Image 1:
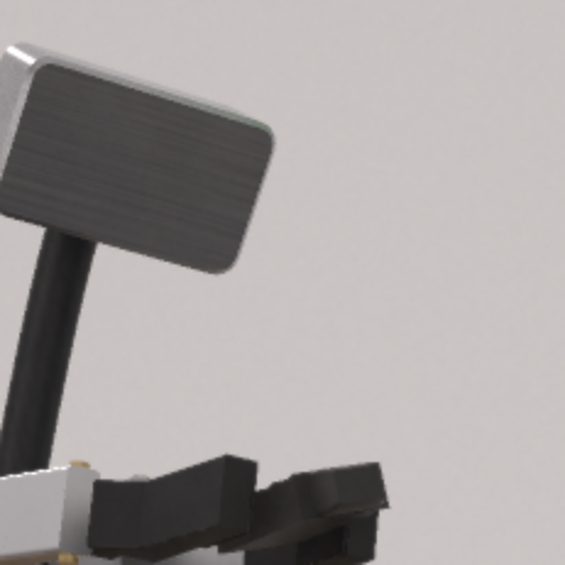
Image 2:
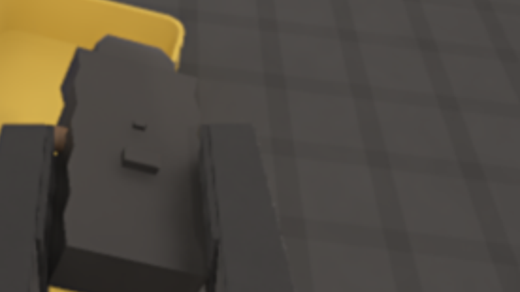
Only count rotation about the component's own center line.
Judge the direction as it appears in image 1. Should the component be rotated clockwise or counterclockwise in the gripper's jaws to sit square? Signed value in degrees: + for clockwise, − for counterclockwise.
19
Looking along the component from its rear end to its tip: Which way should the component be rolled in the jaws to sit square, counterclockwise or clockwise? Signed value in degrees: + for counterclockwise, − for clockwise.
19
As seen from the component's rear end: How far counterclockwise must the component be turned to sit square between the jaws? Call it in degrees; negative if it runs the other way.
19
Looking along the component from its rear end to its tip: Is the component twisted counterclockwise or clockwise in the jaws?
clockwise
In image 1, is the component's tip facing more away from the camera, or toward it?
toward
